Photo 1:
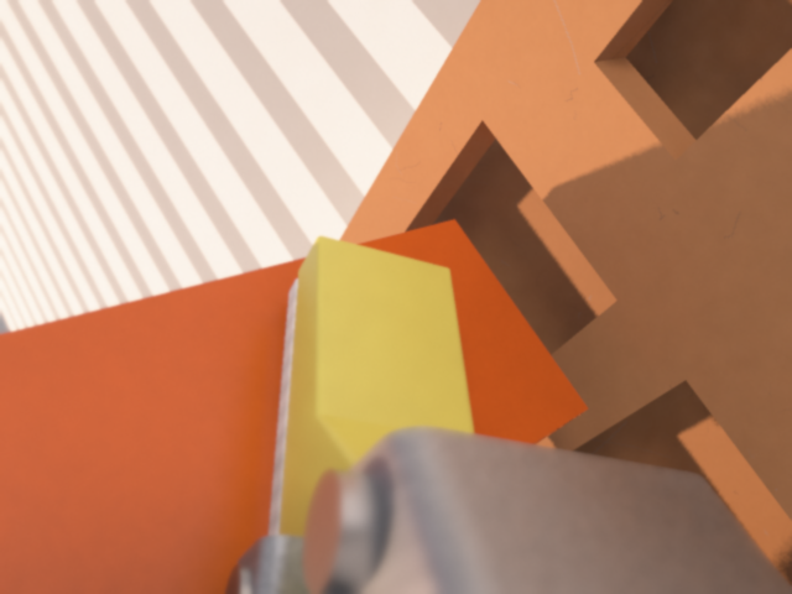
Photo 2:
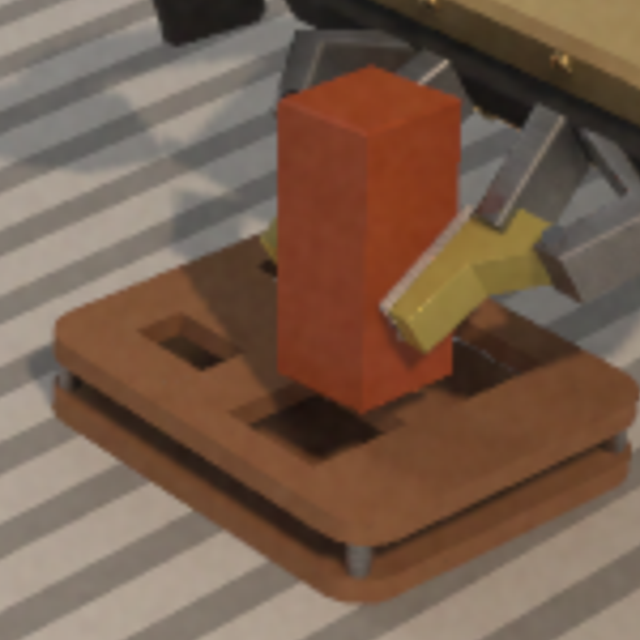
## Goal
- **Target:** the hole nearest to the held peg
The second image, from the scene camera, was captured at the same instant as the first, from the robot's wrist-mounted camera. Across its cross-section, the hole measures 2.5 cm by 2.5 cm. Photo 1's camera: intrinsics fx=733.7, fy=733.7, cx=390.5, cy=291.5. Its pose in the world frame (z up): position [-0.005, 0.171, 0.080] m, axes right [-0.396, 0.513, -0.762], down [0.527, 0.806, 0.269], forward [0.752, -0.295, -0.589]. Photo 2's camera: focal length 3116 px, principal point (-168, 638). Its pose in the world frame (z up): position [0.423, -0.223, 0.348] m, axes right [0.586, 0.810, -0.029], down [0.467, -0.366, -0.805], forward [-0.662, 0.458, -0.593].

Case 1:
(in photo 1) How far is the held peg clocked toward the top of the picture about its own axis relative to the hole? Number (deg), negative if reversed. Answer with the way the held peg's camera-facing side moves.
0.0
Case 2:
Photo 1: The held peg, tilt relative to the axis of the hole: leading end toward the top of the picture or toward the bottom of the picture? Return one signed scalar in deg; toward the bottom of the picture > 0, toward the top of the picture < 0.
0.7
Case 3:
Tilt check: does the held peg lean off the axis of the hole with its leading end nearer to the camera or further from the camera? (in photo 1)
Further
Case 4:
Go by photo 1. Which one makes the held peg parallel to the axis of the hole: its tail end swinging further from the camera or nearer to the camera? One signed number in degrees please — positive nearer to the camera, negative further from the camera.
-5.2
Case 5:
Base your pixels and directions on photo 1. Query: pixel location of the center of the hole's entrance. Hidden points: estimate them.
(488, 270)
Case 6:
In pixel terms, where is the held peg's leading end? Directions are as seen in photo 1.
(461, 363)
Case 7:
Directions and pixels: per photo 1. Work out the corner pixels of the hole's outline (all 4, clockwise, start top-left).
(482, 119), (617, 300), (494, 401), (393, 247)
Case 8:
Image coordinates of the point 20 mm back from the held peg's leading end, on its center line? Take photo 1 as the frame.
(325, 425)
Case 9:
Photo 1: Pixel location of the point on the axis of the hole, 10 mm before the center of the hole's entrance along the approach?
(427, 292)
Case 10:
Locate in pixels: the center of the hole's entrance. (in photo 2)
(316, 417)
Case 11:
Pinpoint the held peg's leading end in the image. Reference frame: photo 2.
(363, 376)
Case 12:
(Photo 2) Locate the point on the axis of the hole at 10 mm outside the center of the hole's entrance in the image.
(320, 374)
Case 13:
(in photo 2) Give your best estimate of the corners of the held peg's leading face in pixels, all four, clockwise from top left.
(282, 375), (365, 339), (445, 376), (362, 413)
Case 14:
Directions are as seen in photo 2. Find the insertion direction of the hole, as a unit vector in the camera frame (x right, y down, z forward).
[0.03, 0.80, 0.59]
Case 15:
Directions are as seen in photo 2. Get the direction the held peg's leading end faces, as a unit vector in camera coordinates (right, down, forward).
[0.07, 0.85, 0.52]
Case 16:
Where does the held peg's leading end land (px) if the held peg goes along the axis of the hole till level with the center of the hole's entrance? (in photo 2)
(360, 412)
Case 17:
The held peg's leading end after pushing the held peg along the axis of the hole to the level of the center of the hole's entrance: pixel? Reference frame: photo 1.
(510, 341)
